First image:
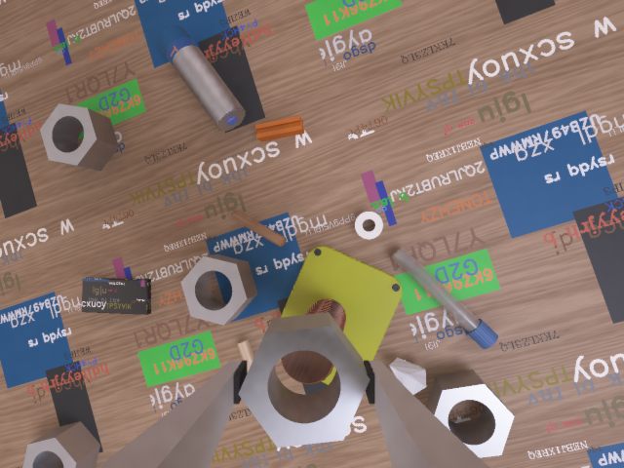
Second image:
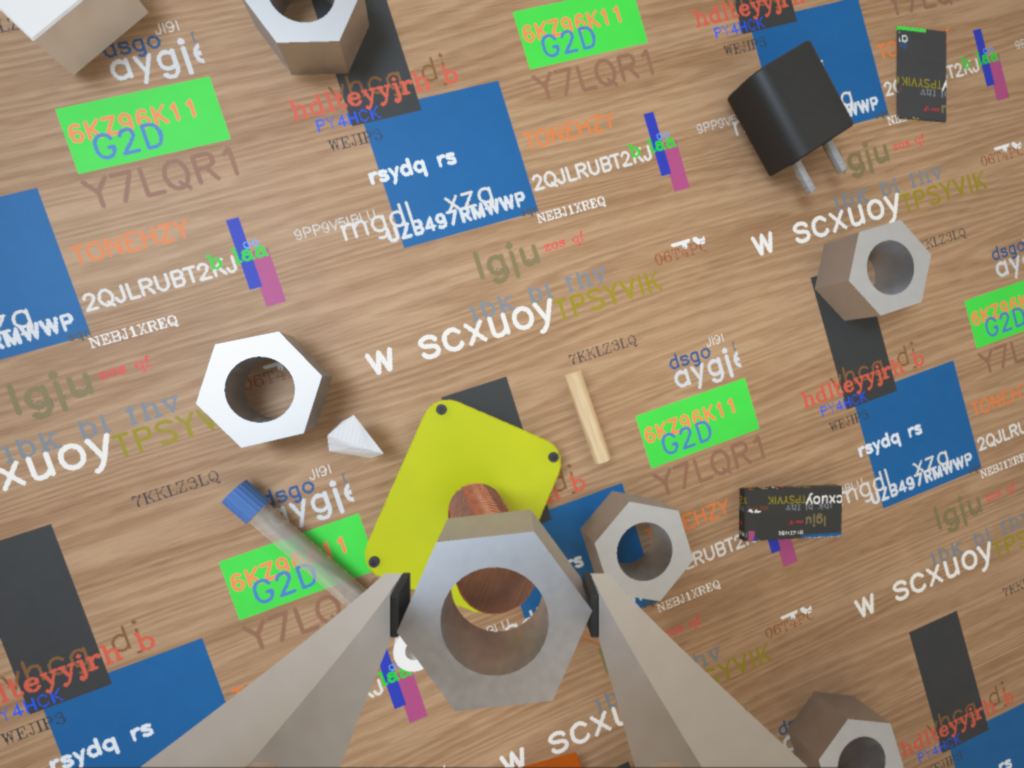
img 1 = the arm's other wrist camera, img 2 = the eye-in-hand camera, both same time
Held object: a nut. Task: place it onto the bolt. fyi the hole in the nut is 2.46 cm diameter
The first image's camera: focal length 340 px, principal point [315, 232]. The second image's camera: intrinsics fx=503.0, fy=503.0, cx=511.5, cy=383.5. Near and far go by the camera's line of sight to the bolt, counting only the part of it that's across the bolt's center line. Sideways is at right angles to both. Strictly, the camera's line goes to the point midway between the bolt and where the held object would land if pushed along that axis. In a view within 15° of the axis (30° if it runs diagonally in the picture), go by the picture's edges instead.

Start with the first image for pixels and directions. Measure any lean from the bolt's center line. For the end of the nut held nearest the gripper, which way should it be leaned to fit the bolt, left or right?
left

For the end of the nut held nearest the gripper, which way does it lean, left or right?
right

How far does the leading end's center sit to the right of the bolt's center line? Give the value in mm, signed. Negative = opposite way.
0.8

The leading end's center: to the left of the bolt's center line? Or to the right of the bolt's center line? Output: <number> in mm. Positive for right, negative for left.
0.8

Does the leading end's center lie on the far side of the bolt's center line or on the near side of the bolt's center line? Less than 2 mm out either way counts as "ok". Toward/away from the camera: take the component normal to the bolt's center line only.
ok

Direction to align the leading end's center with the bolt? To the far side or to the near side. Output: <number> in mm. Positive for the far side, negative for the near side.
0.4
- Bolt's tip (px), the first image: [307, 356]
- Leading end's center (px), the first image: [305, 363]
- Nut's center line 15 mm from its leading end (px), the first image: [304, 379]
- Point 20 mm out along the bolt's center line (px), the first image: [296, 376]
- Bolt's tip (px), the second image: [497, 574]
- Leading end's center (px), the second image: [497, 585]
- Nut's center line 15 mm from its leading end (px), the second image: [495, 610]
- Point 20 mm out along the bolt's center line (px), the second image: [507, 606]
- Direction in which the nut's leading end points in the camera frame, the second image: [0.00, 0.00, 1.00]
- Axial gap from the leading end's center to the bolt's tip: 7.2 mm
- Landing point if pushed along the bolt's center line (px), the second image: [493, 574]
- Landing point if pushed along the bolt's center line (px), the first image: [309, 357]
